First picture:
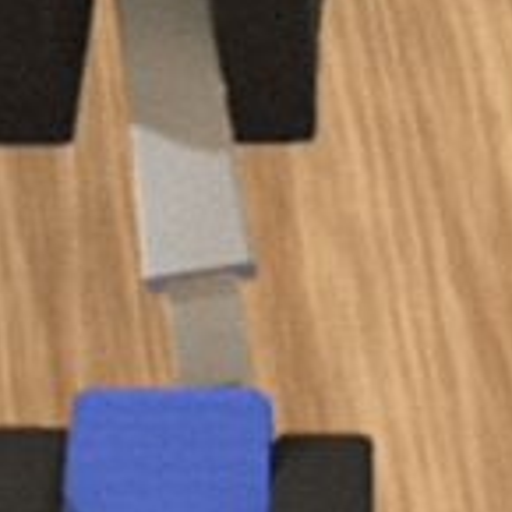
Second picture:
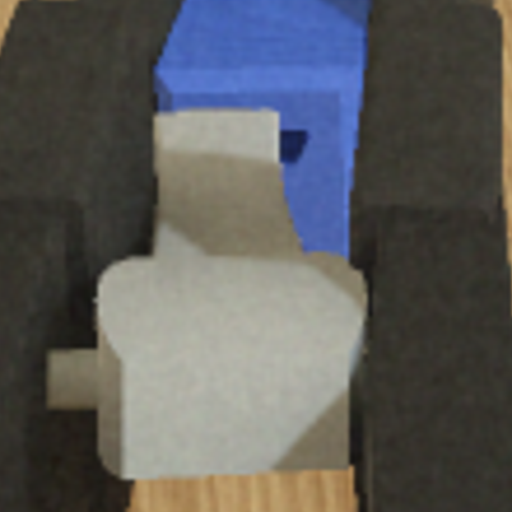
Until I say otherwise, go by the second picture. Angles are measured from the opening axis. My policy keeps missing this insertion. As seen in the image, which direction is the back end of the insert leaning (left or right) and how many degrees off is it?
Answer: Right, 6 degrees
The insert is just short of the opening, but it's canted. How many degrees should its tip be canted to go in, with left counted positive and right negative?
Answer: -6°
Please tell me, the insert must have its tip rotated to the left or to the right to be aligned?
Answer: To the right.
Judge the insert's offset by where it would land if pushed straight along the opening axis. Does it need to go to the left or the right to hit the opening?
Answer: right
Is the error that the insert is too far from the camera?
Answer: No
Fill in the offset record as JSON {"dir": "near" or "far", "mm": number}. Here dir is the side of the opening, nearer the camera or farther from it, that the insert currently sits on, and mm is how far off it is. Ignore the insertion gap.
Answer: {"dir": "near", "mm": 1.3}
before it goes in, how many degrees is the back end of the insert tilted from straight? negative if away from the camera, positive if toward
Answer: +13°
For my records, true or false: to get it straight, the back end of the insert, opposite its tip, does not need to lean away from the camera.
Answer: False
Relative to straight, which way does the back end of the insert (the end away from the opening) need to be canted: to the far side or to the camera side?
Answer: Far side
